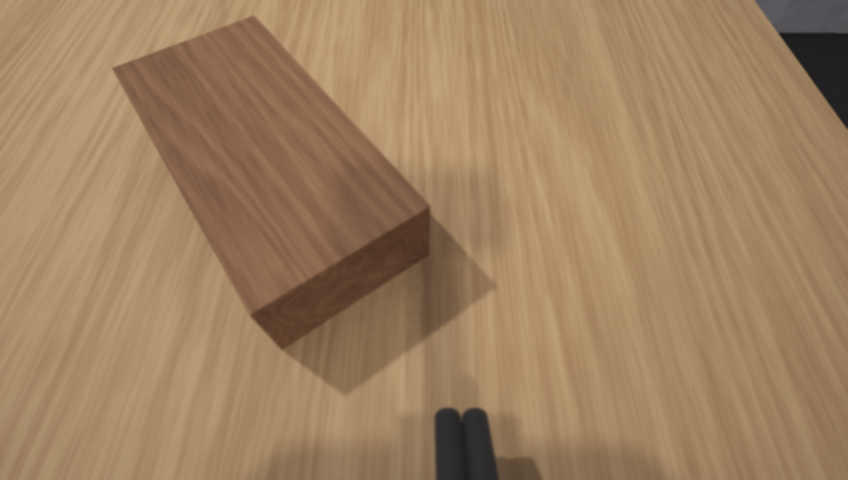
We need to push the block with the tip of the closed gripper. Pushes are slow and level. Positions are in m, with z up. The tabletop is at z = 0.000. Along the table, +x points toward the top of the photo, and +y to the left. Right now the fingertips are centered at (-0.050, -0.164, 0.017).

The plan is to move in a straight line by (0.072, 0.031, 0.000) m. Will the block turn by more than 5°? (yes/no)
yes
